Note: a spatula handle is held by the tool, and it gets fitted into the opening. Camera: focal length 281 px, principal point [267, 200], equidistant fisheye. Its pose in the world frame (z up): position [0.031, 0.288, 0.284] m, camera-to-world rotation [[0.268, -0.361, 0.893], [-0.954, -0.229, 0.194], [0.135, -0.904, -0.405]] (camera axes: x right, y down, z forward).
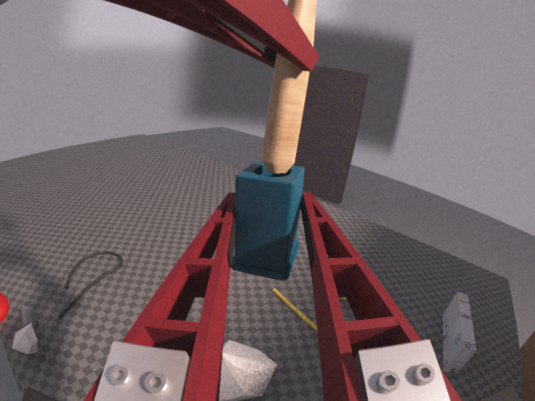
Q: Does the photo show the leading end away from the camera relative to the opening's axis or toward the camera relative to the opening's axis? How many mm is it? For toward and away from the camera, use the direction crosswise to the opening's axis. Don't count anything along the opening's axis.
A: Toward, 2 mm

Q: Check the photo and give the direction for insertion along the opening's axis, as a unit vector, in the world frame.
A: [-0.03, -0.09, -1.00]

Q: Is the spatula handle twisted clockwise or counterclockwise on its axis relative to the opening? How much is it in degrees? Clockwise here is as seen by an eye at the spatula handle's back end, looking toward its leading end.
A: Clockwise, 40°

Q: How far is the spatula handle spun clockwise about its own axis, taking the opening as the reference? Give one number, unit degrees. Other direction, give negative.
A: 40

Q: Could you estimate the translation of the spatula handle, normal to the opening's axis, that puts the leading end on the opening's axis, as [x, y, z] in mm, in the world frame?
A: [2.0, 1.8, -0.2]

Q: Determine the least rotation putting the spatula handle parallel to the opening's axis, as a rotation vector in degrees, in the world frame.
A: [-4, -3, 0]

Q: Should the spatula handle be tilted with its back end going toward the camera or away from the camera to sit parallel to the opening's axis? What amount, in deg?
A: Toward, 2°

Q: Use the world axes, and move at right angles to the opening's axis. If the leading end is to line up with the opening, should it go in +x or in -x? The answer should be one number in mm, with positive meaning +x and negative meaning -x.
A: 2

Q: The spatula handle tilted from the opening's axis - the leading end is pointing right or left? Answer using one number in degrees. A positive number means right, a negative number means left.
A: -5

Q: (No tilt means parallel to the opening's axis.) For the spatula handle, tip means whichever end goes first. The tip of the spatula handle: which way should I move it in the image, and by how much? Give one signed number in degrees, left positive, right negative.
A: -5°
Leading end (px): [276, 171]
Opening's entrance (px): [272, 170]
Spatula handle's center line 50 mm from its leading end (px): [296, 39]
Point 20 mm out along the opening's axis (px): [276, 118]

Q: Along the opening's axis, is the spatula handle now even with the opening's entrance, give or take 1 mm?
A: Yes
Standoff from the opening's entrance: 1 mm
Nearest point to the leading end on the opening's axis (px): [273, 169]
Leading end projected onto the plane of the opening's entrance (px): [276, 172]
